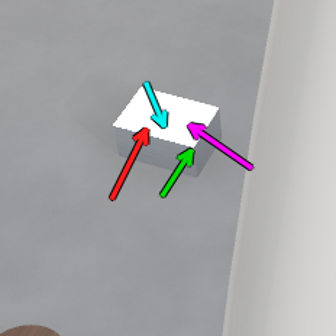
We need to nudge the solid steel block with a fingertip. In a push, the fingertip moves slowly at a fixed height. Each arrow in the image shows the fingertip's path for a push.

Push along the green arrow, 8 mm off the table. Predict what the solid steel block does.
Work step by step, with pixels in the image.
The push goes from (162, 194) to (190, 151).
In the image, it goes mostly up.
The center of mass is at (168, 131). Projected to the push's height, it's at (169, 138).
The push's line passes right of the center of mass.
Pushing up, right of the center of mass, turns it counterclockwise.
Answer: It slides, and turns counterclockwise by about 35° (seen from above).
